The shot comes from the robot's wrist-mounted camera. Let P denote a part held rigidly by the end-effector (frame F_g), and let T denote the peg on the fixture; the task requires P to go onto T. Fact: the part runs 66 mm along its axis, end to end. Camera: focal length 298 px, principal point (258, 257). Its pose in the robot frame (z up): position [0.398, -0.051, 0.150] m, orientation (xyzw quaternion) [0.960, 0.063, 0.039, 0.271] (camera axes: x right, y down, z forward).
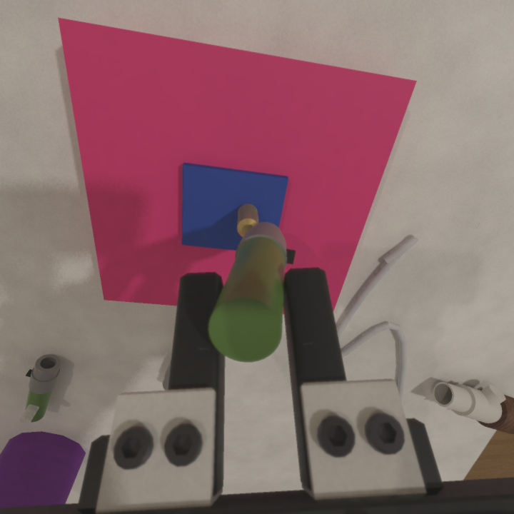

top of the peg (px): (248, 230)
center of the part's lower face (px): (264, 239)
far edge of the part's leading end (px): (265, 257)
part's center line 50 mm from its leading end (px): (253, 294)
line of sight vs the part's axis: 15 degrees
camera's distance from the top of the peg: 11.8 cm
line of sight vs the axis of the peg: 26 degrees
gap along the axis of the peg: 3.2 mm
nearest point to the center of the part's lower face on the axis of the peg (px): (248, 234)
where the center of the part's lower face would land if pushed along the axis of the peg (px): (264, 236)
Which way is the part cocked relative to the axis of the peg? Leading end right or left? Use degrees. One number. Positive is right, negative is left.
6
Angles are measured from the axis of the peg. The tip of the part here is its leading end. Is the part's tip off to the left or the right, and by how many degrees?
The right, 6°
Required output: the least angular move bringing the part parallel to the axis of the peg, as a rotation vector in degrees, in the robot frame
[13, 9, 0]
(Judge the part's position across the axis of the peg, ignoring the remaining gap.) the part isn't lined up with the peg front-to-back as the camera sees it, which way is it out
back, away from the camera
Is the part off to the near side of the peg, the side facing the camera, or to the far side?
far
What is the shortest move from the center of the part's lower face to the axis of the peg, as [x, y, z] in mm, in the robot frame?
[-6.8, 1.7, 0.0]
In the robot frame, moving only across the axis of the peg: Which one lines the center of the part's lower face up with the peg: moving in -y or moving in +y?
+y
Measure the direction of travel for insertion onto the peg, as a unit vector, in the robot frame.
[0.00, 0.00, -1.00]
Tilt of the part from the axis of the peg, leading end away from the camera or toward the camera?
away
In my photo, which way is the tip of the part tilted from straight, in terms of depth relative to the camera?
Away from the camera
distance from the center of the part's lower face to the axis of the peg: 7.0 mm
